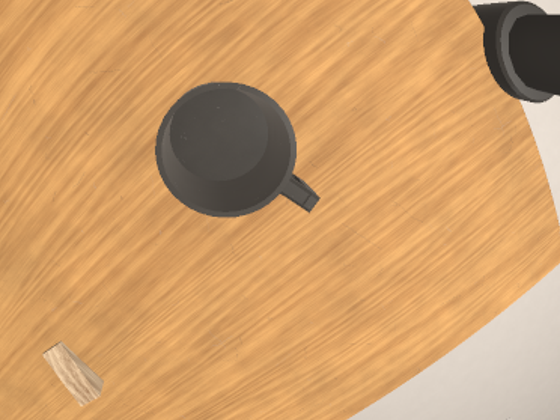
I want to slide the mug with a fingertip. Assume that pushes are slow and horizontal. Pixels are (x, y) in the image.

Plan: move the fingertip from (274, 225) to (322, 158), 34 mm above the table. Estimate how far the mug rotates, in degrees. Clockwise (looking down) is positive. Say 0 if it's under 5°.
-34
